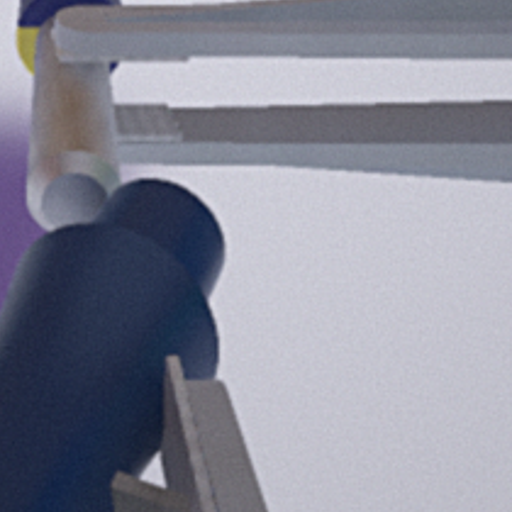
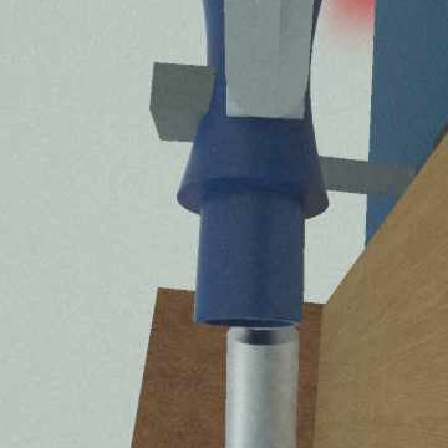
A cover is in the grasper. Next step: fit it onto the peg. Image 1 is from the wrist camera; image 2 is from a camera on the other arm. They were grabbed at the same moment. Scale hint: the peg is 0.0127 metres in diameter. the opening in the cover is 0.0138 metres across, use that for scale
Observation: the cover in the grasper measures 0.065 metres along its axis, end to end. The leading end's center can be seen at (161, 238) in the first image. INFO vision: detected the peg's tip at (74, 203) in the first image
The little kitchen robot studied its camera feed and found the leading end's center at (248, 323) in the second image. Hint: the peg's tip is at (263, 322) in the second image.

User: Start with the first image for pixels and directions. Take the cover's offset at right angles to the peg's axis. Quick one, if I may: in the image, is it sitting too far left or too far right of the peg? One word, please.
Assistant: right

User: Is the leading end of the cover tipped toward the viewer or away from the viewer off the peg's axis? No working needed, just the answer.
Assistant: Away

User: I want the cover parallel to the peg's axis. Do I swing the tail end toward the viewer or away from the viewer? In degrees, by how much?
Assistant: Away, 5°

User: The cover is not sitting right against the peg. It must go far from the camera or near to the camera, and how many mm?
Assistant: Near to the camera, by 4.1 mm.

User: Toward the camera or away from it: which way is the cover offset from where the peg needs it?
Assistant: Away
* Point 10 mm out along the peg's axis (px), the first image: (75, 248)
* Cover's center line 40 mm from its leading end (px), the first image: (35, 455)
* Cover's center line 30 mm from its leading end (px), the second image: (255, 143)
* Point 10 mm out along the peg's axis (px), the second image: (265, 266)
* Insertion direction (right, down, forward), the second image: [-0.03, 0.99, 0.13]
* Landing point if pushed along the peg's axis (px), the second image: (248, 343)
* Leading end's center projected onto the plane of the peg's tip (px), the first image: (159, 224)

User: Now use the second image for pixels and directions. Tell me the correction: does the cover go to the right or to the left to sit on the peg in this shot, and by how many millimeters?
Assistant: To the right, 2.4 millimeters

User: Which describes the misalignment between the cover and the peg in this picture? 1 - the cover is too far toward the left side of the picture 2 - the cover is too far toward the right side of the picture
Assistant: 1
